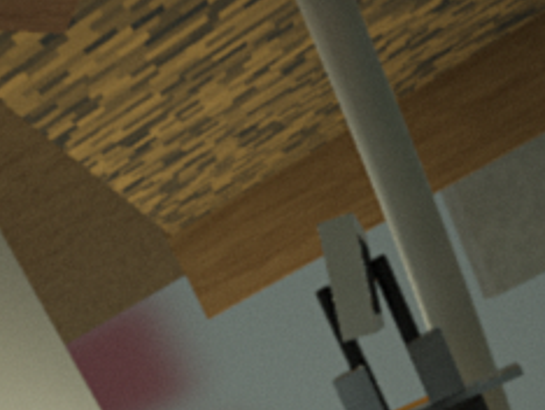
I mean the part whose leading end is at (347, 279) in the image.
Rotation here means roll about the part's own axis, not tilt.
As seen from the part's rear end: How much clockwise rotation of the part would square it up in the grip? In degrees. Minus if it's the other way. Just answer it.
12.4
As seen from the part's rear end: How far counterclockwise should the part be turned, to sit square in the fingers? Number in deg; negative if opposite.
-12.4
